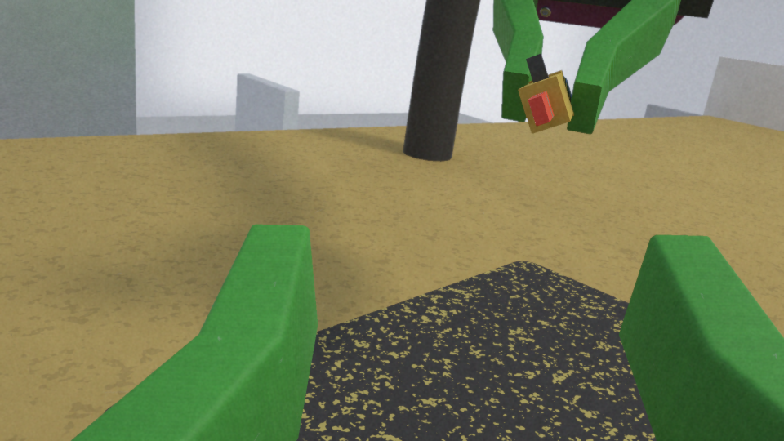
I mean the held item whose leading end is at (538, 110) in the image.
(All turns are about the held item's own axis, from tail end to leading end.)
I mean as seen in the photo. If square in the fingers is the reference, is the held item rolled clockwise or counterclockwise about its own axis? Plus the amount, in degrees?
28° counterclockwise
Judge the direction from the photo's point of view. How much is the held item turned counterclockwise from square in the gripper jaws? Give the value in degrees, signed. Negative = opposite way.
28
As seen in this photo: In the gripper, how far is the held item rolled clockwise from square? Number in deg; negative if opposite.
-28
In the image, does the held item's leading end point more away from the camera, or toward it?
Toward
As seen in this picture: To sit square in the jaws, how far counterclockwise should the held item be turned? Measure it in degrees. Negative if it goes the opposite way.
-28
